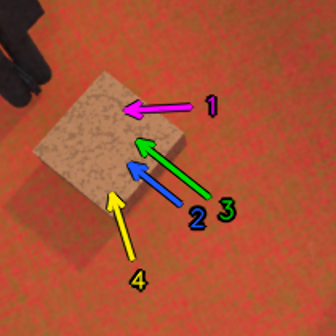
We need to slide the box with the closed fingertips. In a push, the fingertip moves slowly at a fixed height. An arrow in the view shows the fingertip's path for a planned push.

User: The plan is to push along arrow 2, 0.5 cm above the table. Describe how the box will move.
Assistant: It slides along with almost no turn.
